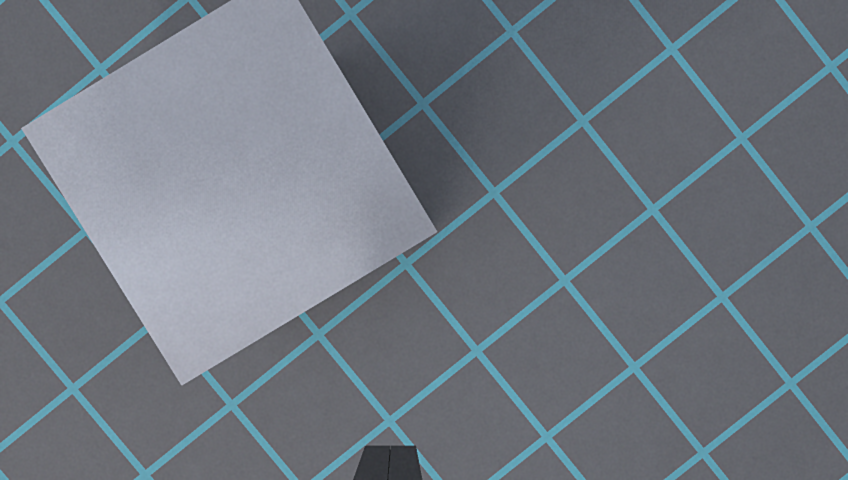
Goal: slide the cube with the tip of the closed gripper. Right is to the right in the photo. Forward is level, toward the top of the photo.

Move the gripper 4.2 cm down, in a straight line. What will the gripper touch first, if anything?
Nothing

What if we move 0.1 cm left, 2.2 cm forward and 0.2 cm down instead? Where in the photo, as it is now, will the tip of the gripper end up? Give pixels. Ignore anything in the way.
[387, 356]

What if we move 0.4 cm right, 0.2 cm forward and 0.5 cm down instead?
[409, 442]

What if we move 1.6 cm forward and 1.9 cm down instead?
[395, 362]
